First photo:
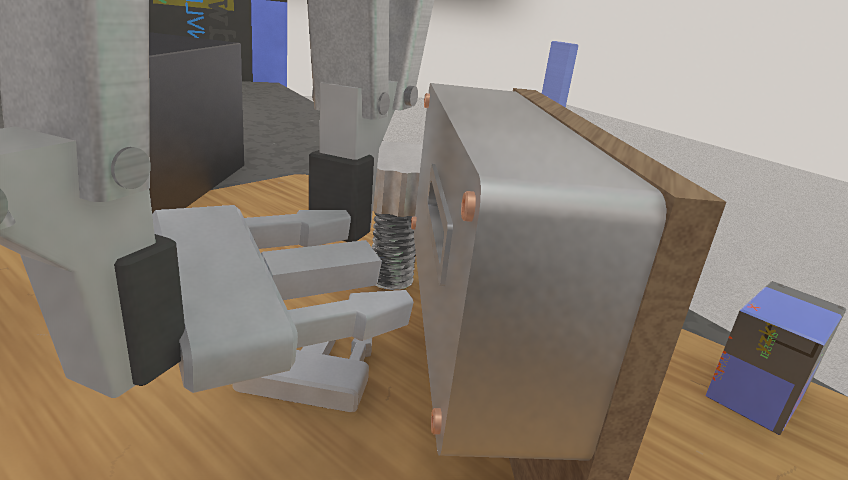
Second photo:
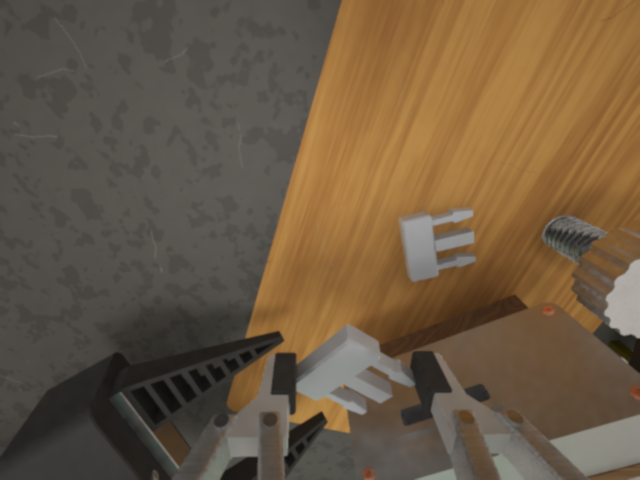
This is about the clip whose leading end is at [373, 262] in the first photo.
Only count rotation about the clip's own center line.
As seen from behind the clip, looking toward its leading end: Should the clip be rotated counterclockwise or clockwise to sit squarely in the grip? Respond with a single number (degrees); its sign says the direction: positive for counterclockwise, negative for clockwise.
8
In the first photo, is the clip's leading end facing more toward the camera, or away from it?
Away
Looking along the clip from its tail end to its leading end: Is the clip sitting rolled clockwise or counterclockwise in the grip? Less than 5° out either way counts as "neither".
Clockwise
